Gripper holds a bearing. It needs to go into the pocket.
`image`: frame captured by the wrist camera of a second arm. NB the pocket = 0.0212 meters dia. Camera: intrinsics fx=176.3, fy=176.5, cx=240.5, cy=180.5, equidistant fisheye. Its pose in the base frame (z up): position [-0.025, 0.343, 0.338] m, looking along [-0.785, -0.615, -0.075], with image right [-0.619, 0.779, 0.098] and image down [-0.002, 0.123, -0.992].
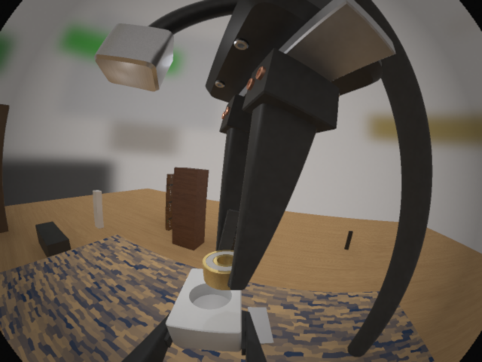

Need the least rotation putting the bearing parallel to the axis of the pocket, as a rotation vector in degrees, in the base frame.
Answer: [0, 0, 0]

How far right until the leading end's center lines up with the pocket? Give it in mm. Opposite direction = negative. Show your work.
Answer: Leading end at x=226, y=276, pocket at x=210, y=295
Gap along the axis ≈ 13.4 mm
Pushed straight in, it lands at x=227, y=297
Its miss has a component of 16.8 px right
Scale that way ≈ 2.07 px/mm
Offset = 16.8 / 2.07 = 8.1 mm
So: -8.1

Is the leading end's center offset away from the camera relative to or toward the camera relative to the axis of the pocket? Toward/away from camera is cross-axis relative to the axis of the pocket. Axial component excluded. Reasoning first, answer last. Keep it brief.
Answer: Leading end at x=226, y=276, pocket at x=210, y=295
Gap along the axis ≈ 13.4 mm
Pushed straight in, it lands at x=227, y=297
Its miss has a component of 3.8 px toward the camera
Scale that way ≈ 1.28 px/mm
Offset = 3.8 / 1.28 = 3.0 mm
So: Toward

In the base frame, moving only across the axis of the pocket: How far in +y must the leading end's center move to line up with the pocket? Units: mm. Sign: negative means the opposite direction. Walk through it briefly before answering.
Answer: Move right ≈ -8.2 mm, along [-0.73, 0.67, 0.10]
Move away from the camera ≈ 2.9 mm, along [-0.68, -0.74, -0.02]
y: -8.2 × 0.67 + 2.9 × -0.74 = -7.6 mm
So: -7.6

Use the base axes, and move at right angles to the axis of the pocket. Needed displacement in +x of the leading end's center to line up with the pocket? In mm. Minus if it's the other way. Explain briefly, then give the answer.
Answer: Move right ≈ -8.2 mm, along [-0.73, 0.67, 0.10]
Move away from the camera ≈ 2.9 mm, along [-0.68, -0.74, -0.02]
x: -8.2 × -0.73 + 2.9 × -0.68 = 4.0 mm
So: 4.0

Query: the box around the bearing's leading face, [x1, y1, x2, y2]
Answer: [203, 265, 249, 290]

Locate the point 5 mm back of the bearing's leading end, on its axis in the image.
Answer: x=226, y=267

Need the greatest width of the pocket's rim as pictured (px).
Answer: 43 px

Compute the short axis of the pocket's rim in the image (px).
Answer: 26 px

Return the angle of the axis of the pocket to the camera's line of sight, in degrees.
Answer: 49°

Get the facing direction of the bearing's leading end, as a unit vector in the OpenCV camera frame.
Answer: [0.00, 1.00, 0.08]

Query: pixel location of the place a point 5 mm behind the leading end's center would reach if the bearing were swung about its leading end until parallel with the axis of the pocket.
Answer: x=226, y=267

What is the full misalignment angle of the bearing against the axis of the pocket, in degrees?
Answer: 0°
